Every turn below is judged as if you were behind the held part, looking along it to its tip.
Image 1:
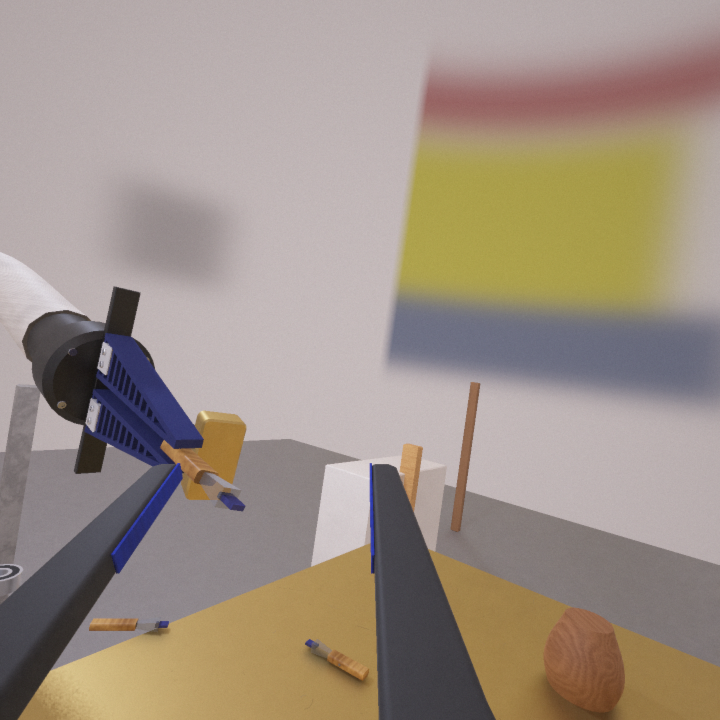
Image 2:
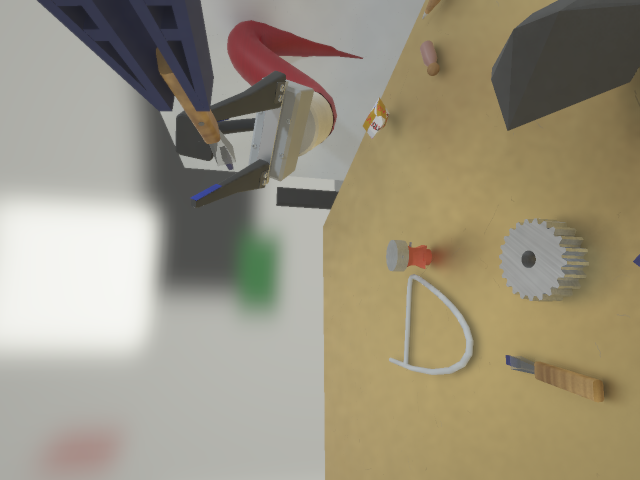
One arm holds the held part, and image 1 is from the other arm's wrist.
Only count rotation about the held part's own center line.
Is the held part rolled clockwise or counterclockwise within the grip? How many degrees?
Counterclockwise, 15°
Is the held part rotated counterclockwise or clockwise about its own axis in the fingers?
Counterclockwise
